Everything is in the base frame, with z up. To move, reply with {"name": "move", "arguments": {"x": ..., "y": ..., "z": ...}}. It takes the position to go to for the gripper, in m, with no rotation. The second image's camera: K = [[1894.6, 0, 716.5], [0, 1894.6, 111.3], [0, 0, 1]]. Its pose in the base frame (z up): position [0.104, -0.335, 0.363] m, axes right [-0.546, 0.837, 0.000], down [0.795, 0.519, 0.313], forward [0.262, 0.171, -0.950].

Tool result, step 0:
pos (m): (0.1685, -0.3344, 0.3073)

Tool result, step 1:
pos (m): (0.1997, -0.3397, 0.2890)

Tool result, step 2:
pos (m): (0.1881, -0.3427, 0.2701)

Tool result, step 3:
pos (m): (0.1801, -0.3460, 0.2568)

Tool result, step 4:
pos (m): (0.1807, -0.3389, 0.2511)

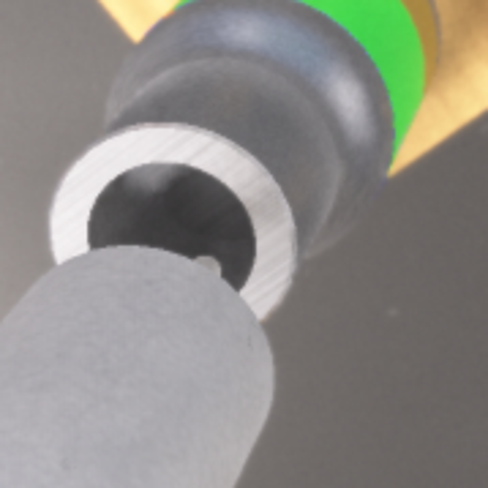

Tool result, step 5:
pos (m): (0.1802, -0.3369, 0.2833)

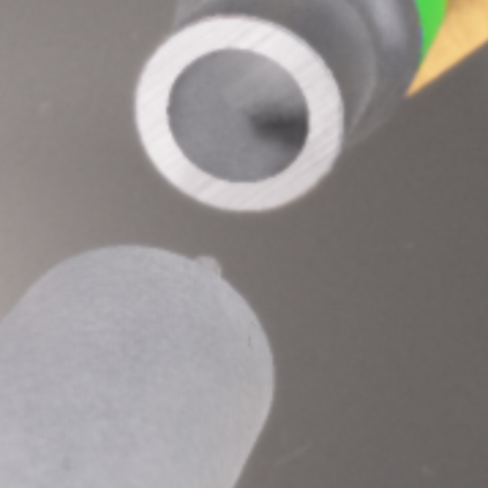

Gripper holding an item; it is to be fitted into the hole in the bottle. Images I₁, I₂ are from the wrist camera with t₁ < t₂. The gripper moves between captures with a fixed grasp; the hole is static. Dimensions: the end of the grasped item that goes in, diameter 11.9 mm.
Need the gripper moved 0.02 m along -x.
{"name": "move", "arguments": {"x": 0.1602, "y": -0.3369, "z": 0.2833}}
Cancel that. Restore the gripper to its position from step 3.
{"name": "move", "arguments": {"x": 0.1801, "y": -0.3460, "z": 0.2568}}
